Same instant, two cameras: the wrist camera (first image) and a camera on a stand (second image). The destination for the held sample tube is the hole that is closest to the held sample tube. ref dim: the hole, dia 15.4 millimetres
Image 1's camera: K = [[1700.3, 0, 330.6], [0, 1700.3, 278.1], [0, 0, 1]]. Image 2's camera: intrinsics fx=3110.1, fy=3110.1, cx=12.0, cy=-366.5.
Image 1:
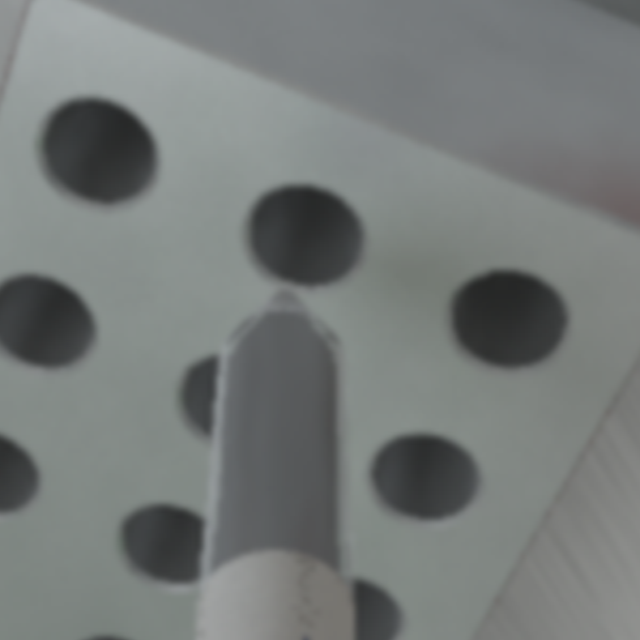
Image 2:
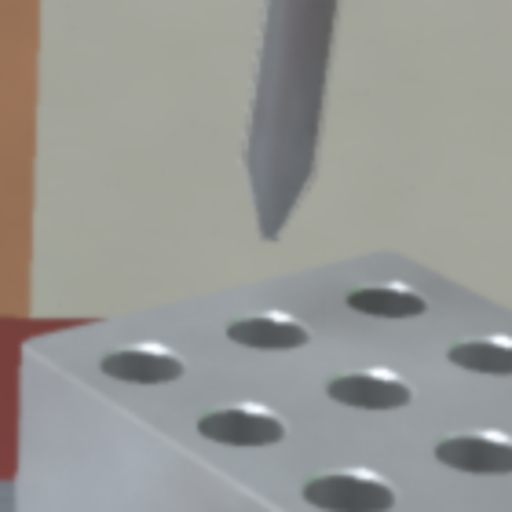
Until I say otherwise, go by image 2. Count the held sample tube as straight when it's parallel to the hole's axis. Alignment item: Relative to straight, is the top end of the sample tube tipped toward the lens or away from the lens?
The top end is tipped 8° away from the lens.

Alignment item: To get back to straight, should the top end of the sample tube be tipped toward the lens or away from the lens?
The top end should be tipped 8° toward the lens.

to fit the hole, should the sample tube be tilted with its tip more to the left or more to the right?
right

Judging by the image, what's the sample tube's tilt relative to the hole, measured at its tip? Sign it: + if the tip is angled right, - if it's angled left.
-5°

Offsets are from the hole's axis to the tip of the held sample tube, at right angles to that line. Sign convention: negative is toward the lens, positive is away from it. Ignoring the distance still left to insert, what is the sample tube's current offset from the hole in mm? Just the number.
1.1
